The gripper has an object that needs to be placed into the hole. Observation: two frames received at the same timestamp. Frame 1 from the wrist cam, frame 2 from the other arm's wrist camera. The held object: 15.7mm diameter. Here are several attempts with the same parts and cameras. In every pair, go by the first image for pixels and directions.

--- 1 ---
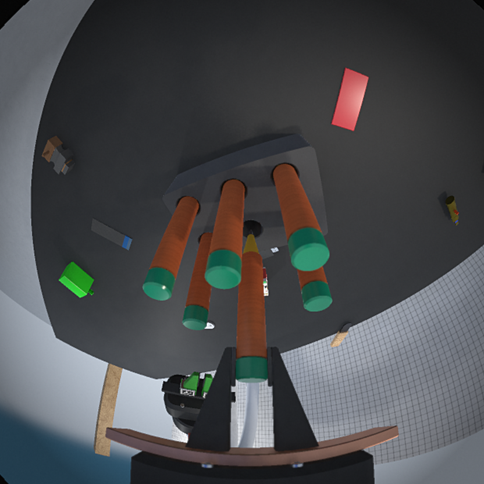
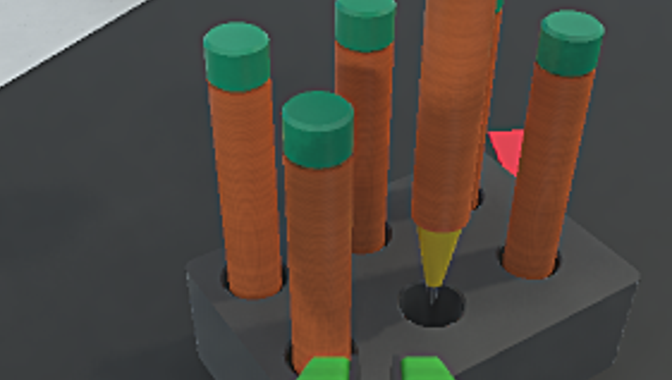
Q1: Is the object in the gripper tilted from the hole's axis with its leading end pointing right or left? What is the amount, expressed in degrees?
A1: 0.0 degrees

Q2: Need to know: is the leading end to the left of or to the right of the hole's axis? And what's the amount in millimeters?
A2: 0.0 mm

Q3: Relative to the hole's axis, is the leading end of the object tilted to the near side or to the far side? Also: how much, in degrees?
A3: 0.0 degrees

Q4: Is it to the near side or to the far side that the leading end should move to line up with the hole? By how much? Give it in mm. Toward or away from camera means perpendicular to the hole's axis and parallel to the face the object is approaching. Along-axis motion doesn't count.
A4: 0.0 mm
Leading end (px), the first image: [250, 230]
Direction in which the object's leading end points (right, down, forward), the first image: [-0.01, -0.70, 0.71]

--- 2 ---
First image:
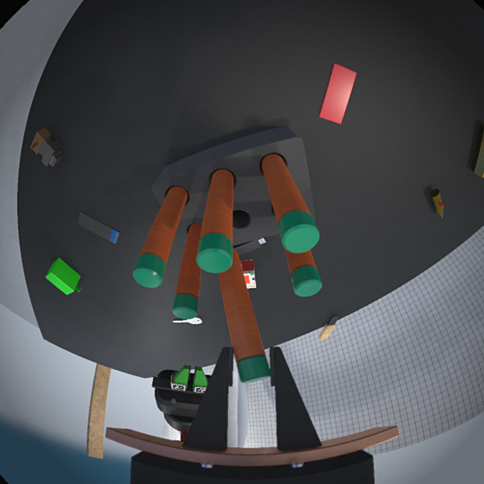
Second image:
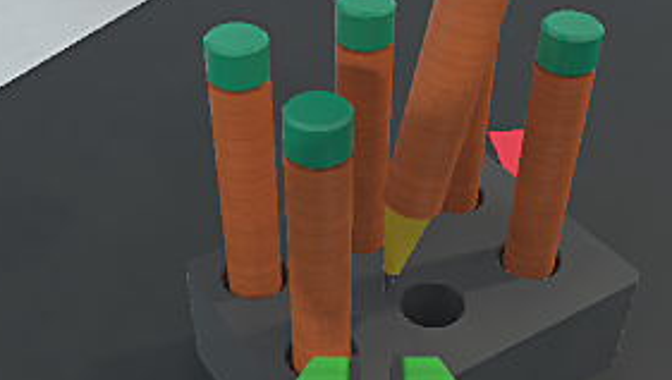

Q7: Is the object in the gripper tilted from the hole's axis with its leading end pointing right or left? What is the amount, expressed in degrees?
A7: 10.1 degrees left

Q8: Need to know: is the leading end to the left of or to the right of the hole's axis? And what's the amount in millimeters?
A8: 14.4 mm left

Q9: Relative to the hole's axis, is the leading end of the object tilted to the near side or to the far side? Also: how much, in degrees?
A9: 1.8 degrees to the near side
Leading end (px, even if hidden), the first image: [220, 226]
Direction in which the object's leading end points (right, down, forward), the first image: [-0.23, -0.73, 0.65]
